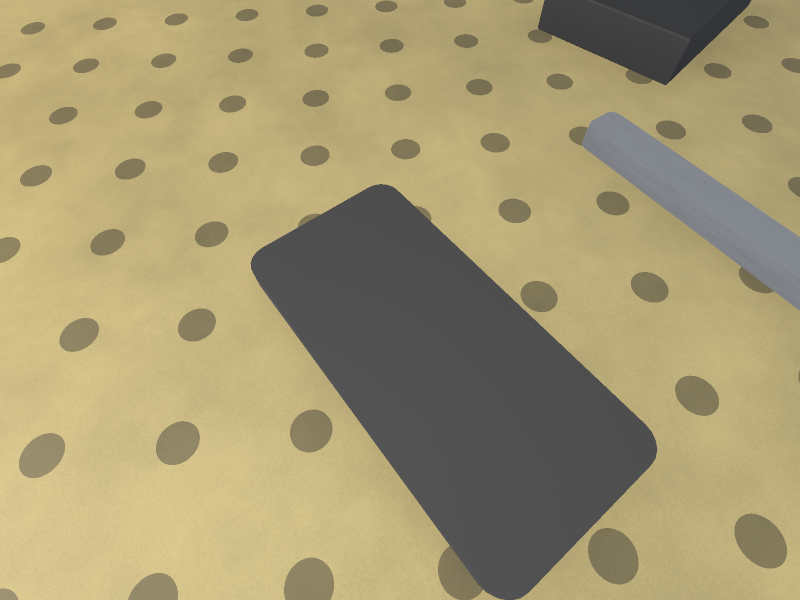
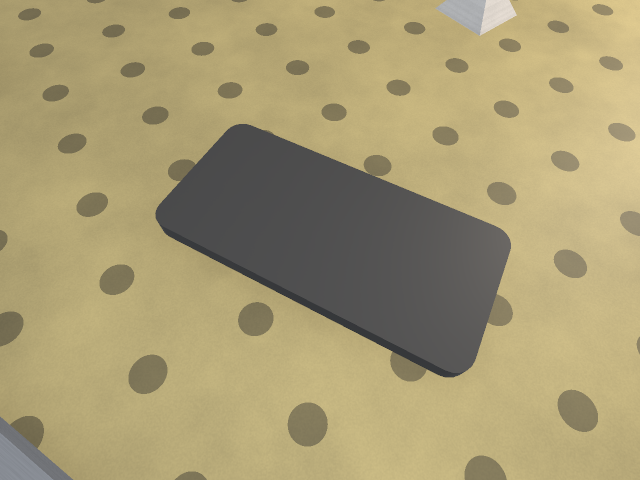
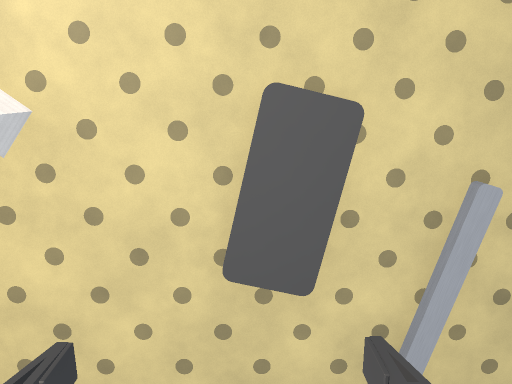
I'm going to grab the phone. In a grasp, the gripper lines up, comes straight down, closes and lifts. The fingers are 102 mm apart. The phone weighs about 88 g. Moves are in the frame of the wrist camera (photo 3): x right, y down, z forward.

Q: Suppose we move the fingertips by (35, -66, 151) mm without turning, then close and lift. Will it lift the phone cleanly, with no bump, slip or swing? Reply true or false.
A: true

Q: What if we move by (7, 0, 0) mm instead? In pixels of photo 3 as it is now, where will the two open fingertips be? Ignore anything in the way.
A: (96, 359) and (383, 354)

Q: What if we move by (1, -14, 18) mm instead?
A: (99, 305) and (351, 301)

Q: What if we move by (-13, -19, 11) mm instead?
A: (55, 297) and (320, 293)

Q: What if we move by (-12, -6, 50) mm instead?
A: (100, 301) and (309, 298)

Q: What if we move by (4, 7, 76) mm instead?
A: (148, 309) and (330, 306)
